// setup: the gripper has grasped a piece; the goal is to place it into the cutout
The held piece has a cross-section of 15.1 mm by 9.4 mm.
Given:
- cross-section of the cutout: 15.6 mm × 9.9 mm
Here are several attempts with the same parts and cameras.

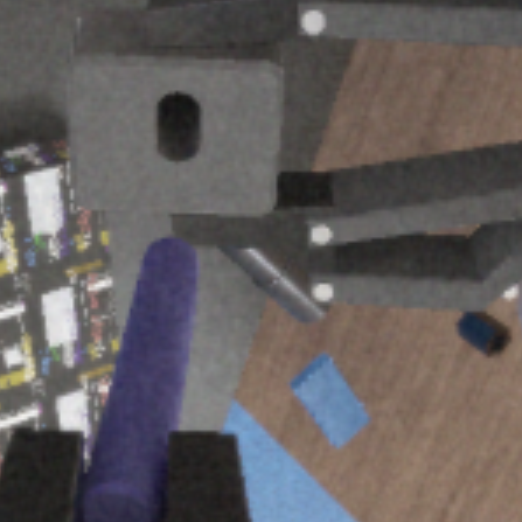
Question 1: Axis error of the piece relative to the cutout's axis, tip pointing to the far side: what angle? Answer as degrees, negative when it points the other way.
5
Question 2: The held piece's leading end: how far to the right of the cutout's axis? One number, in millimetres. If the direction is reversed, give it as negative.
0
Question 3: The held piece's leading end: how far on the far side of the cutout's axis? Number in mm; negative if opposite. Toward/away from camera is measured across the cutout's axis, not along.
2
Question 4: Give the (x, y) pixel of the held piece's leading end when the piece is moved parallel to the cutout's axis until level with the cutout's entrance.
(177, 137)
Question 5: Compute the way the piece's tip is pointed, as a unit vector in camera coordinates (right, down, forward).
[0.01, -0.52, 0.85]
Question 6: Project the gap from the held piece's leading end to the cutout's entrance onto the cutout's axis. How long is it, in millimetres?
60 mm

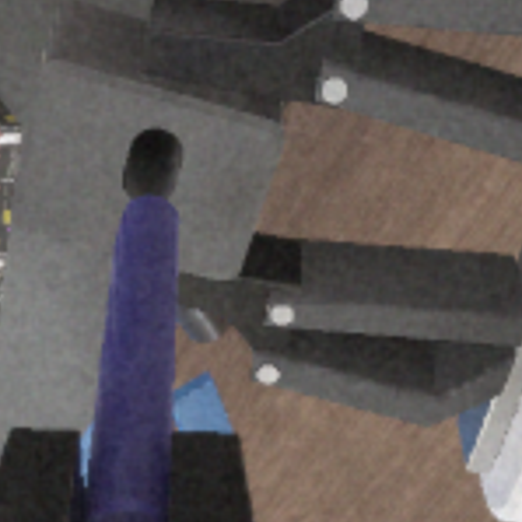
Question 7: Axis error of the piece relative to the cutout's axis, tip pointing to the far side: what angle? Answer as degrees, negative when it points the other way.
0
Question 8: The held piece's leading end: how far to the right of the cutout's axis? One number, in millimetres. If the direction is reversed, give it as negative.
0
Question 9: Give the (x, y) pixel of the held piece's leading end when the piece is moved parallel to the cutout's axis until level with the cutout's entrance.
(151, 167)
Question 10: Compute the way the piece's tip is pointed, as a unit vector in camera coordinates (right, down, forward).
[-0.05, -0.63, 0.78]
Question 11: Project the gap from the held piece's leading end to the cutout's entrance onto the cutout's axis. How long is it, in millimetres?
24 mm

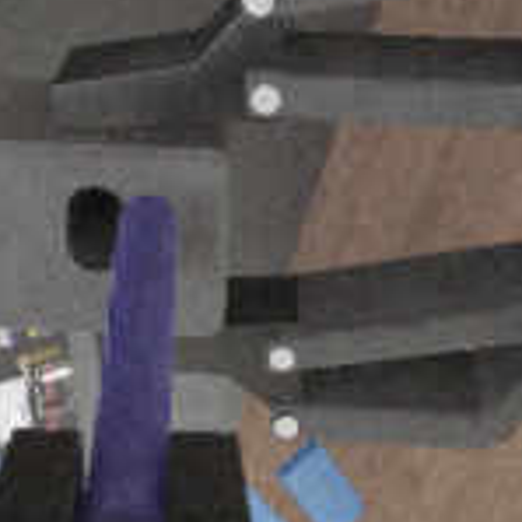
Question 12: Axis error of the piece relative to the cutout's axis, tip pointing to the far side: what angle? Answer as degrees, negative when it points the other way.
-4
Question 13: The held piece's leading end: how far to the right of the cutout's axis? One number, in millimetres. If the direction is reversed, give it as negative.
8
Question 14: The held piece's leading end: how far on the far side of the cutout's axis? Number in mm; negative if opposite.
-2
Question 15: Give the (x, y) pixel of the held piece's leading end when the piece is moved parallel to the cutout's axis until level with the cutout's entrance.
(147, 229)
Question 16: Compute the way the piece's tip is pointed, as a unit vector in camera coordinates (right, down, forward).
[-0.05, -0.63, 0.78]
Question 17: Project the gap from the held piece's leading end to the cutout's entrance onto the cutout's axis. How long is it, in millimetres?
1 mm

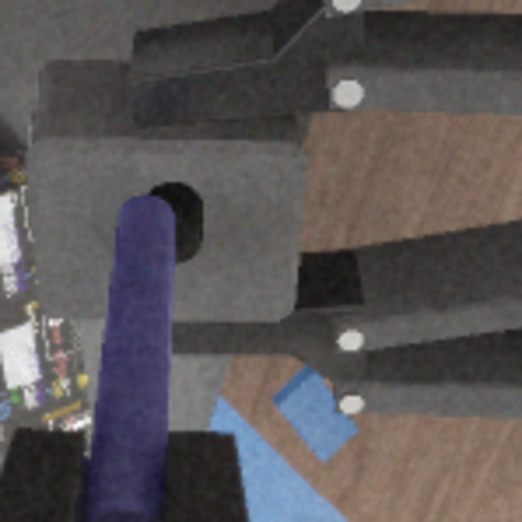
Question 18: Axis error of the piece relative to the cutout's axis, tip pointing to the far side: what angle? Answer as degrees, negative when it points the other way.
1
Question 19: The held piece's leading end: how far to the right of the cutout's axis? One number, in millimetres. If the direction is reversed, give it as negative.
-4
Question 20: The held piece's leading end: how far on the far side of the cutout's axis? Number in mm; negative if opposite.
1
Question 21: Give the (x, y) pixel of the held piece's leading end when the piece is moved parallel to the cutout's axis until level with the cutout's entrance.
(146, 231)
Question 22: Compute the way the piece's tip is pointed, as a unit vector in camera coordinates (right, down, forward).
[-0.05, -0.63, 0.78]
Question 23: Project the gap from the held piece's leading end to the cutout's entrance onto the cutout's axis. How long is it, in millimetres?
1 mm

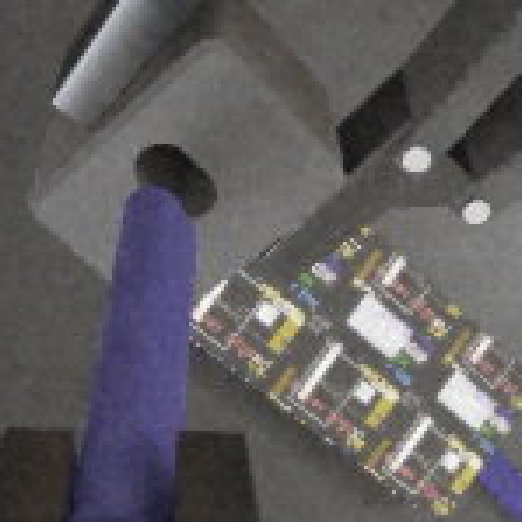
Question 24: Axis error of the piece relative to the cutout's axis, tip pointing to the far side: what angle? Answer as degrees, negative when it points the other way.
-1
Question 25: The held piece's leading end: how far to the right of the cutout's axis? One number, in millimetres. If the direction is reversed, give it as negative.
-2
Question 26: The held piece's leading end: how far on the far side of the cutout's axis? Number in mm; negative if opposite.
4
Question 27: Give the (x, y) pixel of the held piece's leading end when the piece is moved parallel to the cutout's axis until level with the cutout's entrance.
(163, 202)
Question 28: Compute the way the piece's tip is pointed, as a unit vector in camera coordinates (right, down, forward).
[-0.01, -0.65, 0.76]
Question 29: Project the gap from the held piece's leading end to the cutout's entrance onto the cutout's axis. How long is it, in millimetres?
7 mm

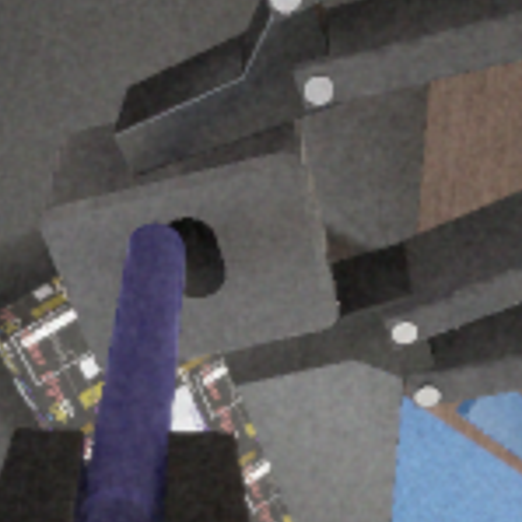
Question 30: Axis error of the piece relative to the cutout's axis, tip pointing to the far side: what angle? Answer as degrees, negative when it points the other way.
3
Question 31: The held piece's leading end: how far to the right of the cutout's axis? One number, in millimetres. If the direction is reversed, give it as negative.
-6
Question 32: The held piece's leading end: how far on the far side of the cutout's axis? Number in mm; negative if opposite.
1
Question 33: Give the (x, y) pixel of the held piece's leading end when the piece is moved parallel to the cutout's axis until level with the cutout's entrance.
(156, 260)
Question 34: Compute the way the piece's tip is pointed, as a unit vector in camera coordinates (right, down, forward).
[-0.03, -0.56, 0.83]
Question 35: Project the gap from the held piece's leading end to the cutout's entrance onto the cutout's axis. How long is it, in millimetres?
1 mm

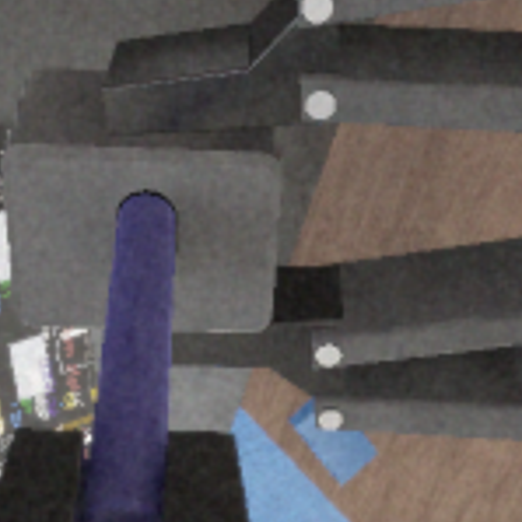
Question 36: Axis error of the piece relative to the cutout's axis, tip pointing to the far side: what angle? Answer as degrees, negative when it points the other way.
0
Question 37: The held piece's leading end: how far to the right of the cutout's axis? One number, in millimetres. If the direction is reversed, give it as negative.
0
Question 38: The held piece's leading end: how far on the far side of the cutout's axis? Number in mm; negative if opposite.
0
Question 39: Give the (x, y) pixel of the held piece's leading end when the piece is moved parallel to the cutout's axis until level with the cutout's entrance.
(146, 232)
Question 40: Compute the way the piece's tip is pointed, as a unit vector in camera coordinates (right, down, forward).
[-0.05, -0.63, 0.78]
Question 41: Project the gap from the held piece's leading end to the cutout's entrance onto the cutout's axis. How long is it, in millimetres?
0 mm

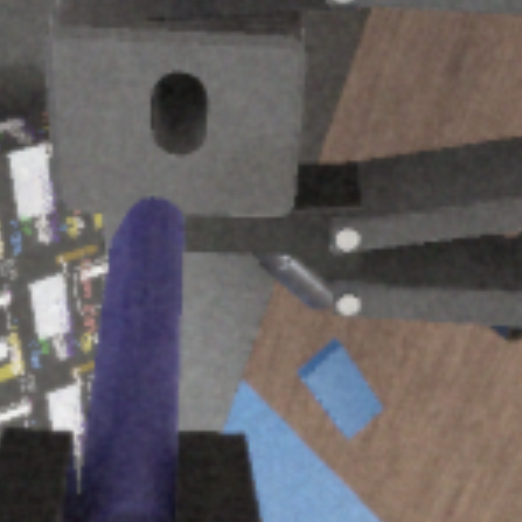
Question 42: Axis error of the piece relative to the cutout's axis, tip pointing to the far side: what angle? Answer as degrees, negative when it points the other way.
0
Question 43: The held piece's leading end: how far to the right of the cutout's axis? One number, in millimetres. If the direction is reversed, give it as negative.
-4
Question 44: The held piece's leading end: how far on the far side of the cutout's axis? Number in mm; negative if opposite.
10
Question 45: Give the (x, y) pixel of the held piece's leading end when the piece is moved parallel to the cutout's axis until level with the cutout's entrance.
(152, 166)
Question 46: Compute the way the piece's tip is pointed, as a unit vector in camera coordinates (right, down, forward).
[-0.05, -0.63, 0.78]
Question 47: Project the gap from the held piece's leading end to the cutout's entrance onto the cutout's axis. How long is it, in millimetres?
24 mm
